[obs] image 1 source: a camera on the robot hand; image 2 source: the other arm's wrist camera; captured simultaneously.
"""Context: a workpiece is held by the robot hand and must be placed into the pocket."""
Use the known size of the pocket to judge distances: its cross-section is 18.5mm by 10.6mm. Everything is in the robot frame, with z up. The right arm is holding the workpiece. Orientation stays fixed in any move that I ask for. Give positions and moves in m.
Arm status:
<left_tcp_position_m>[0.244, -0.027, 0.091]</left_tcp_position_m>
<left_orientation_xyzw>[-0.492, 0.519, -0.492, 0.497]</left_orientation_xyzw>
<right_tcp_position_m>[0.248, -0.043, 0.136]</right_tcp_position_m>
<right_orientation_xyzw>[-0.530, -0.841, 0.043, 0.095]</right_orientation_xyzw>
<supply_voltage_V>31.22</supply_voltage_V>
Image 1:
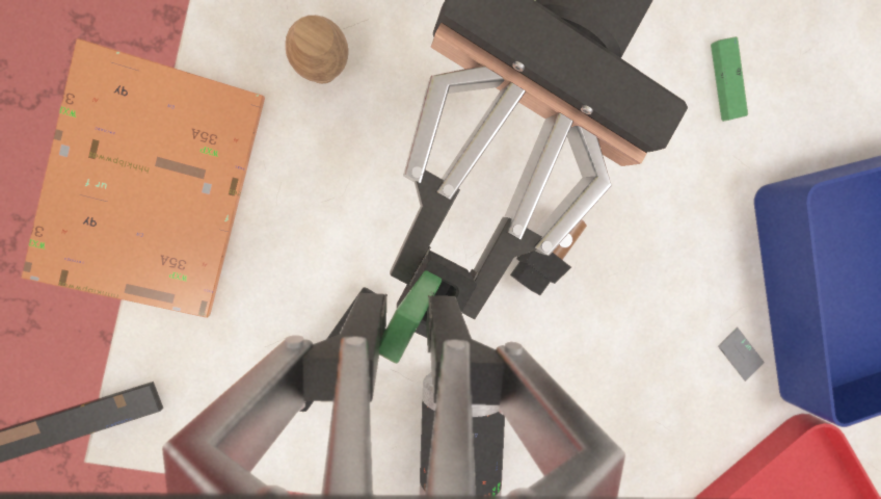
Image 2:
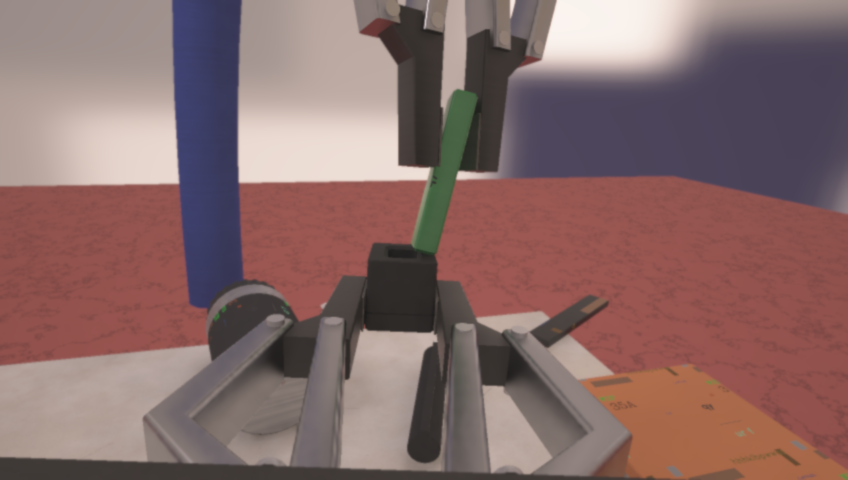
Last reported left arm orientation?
[-0.492, 0.519, -0.492, 0.497]
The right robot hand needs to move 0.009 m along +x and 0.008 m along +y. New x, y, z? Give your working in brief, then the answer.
Now at [0.248, -0.043, 0.136]
Move by [0.009, 0.008, 0.000]
x: 0.248 + 0.009 = 0.257
y: -0.043 + 0.008 = -0.035
z: 0.136 + 0.000 = 0.136
Answer: [0.257, -0.035, 0.136]
